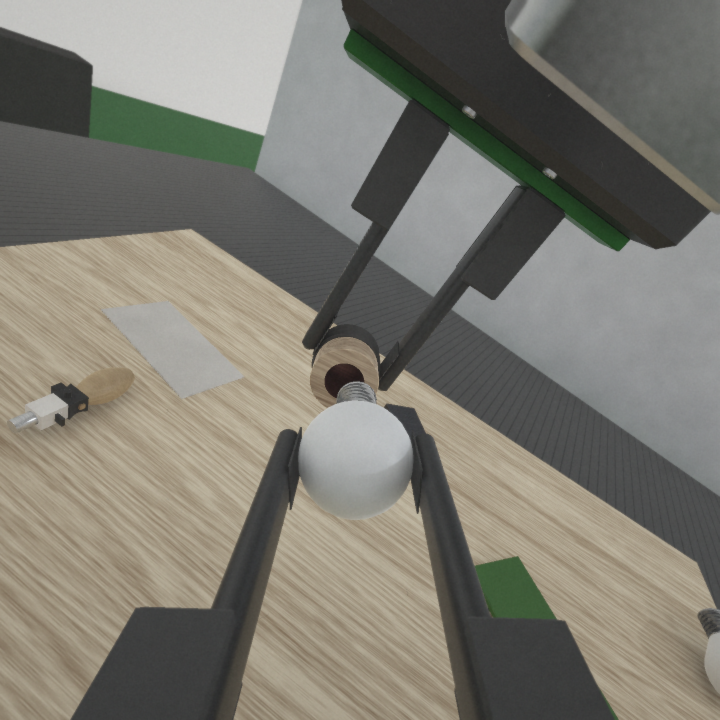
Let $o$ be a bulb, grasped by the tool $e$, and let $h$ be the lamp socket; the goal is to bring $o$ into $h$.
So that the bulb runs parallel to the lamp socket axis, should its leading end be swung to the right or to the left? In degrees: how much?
right, 0.9°
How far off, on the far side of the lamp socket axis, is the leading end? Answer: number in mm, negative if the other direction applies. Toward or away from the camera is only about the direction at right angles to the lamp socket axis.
+3.1
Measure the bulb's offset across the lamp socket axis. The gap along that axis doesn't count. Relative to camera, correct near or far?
Near
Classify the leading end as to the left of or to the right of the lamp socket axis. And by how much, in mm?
right, 5.8 mm
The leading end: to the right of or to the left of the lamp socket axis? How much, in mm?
right, 5.8 mm
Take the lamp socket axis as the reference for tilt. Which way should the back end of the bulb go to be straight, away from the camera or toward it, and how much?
Toward the camera, 4.7 degrees.
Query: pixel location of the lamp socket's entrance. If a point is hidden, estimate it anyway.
(344, 382)
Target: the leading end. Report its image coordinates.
(356, 397)
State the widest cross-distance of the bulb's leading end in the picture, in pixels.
36 px
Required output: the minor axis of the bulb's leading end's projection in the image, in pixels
31 px
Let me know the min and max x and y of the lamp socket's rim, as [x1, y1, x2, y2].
[324, 363, 364, 400]
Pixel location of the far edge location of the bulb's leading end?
(355, 413)
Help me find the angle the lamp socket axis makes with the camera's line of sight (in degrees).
23.7°
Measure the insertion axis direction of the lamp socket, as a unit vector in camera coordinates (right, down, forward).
[0.01, -0.35, 0.94]
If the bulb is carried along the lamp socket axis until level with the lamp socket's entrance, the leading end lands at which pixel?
(356, 389)
